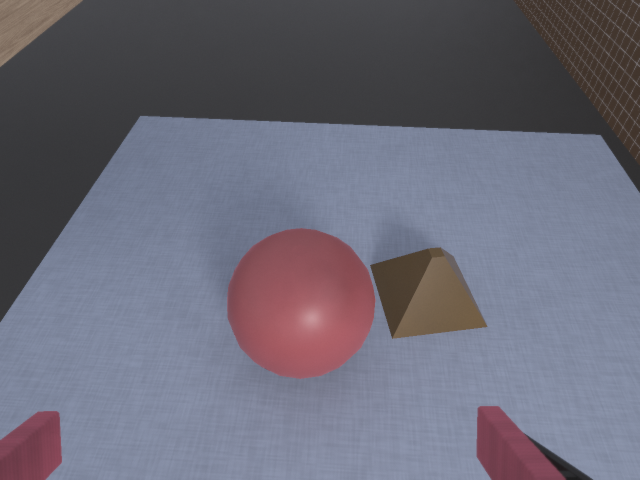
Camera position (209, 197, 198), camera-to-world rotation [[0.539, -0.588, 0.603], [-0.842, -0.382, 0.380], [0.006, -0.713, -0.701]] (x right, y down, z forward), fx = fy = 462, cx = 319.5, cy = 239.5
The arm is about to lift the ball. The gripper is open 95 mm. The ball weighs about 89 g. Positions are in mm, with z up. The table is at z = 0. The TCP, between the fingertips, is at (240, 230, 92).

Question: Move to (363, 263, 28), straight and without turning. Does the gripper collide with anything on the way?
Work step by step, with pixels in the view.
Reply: Path of the gripper's tip: (270, 434) to (371, 250)
Height above the table: 92 mm to 28 mm
After 91 mm, a finger hits the ball at (235, 301).
Answer: Yes.
